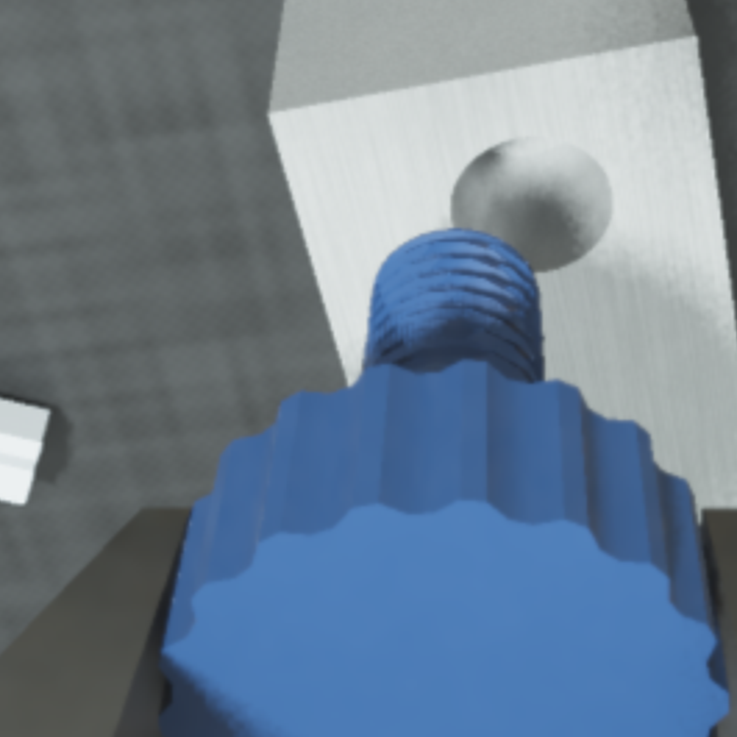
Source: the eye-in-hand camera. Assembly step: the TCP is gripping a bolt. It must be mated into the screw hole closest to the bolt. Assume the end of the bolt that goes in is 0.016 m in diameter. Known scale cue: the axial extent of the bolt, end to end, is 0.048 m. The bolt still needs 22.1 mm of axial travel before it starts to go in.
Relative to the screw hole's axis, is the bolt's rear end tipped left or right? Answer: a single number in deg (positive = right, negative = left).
-2
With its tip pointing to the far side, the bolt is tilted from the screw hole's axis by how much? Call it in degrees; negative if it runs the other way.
1
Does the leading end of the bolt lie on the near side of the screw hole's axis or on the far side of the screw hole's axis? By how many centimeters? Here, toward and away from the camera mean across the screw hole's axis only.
0.6 cm to the near side
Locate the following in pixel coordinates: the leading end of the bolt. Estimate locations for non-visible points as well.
[455, 296]
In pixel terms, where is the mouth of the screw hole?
[531, 206]
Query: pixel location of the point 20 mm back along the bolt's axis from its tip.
[451, 439]
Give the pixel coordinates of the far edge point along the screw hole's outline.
[535, 273]
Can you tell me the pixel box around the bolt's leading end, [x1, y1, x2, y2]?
[376, 229, 534, 359]
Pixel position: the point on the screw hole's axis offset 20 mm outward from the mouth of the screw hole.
[544, 323]
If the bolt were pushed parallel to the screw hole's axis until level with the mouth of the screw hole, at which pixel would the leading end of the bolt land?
[451, 167]
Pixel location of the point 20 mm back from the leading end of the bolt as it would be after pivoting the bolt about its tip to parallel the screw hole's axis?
[460, 442]
